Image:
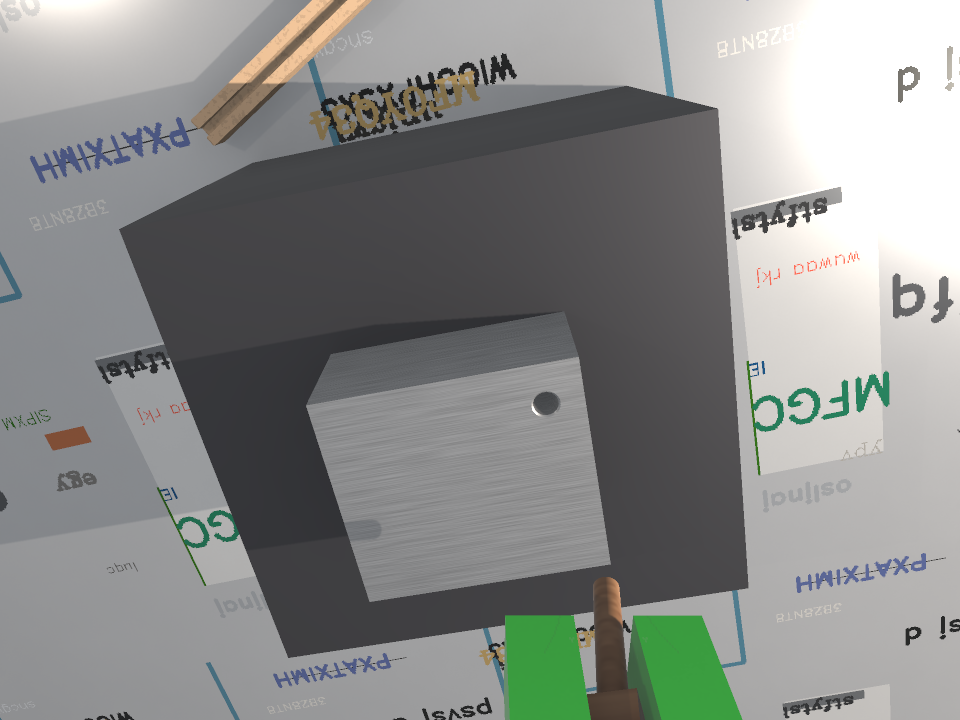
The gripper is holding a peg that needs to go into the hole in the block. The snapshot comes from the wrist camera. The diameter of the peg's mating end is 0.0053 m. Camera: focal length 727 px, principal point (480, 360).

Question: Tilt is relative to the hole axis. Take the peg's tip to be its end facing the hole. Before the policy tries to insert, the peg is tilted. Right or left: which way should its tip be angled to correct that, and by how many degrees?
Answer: Left, 6 degrees
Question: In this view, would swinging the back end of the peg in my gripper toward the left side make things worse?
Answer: Yes
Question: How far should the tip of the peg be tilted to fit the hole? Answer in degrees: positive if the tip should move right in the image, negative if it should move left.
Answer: -6°
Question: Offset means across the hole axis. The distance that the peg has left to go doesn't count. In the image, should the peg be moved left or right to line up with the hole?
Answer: Left
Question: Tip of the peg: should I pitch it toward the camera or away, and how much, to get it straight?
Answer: Toward, 4°
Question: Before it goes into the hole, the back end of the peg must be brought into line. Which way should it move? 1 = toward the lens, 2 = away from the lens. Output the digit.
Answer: 2
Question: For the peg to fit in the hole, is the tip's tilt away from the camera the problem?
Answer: Yes
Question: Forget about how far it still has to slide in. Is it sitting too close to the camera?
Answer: No
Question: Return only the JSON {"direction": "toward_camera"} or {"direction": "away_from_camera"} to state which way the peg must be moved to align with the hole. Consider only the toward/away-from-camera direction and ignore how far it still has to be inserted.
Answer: {"direction": "toward_camera"}
